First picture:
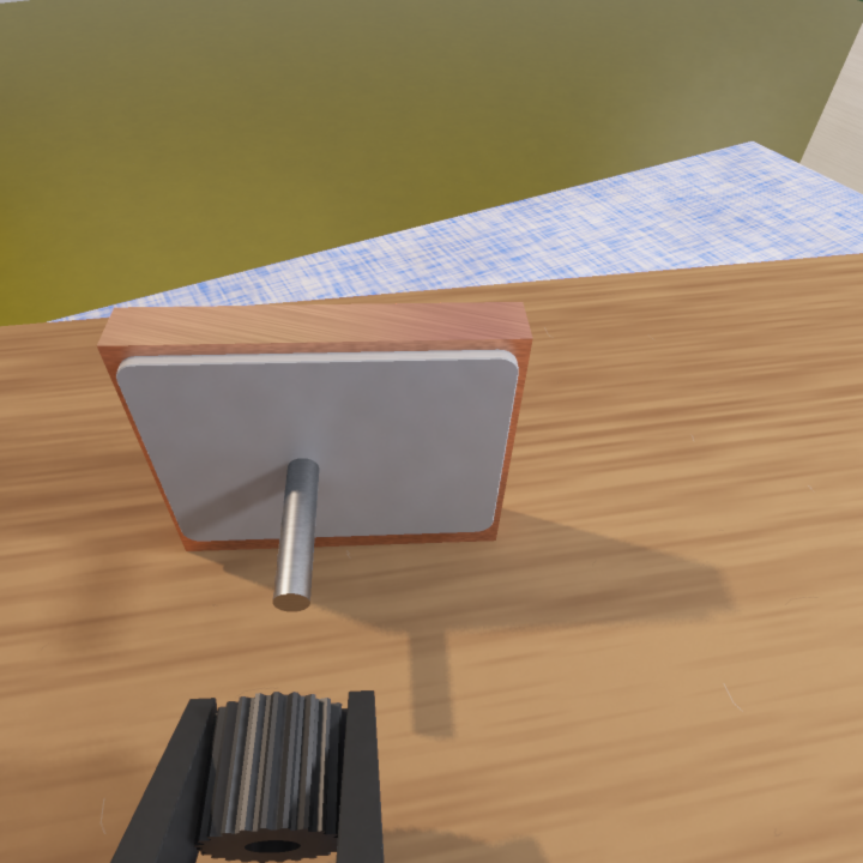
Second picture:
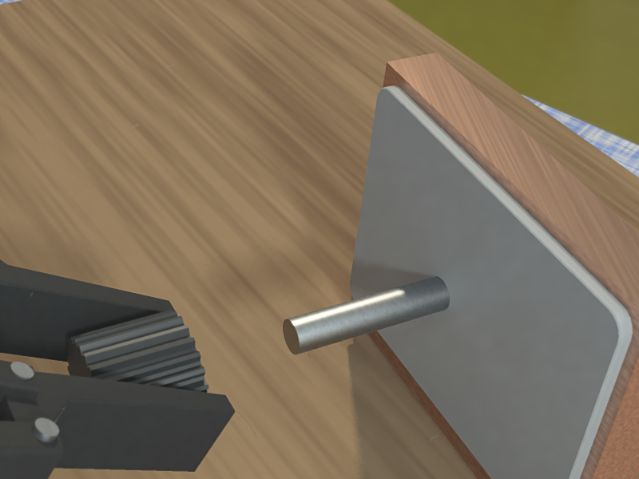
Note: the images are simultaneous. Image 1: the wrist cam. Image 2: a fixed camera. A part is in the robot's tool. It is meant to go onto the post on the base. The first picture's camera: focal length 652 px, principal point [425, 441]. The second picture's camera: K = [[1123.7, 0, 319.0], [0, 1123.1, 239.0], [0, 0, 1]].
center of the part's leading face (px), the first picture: [283, 718]
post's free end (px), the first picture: [291, 602]
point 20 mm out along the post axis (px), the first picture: [284, 685]
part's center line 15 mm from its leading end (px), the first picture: [277, 796]
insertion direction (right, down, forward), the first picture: [-0.06, -0.73, 0.68]
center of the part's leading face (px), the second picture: [186, 369]
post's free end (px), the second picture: [291, 336]
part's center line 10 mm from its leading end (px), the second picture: [144, 382]
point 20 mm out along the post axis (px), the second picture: [213, 359]
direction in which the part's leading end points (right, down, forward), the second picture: [0.88, -0.23, 0.41]
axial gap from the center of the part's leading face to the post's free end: 27 mm
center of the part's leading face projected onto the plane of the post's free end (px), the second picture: [292, 338]
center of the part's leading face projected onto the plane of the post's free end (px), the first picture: [293, 602]
